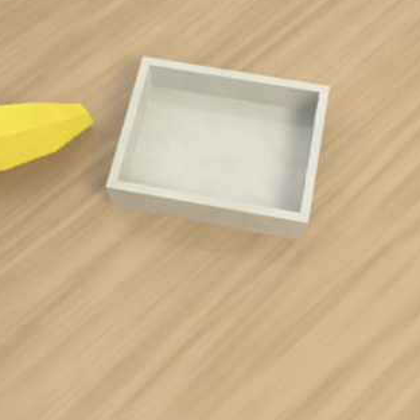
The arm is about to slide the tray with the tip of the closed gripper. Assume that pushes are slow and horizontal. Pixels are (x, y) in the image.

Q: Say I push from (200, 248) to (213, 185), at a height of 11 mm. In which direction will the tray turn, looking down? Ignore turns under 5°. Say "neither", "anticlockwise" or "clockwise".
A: neither
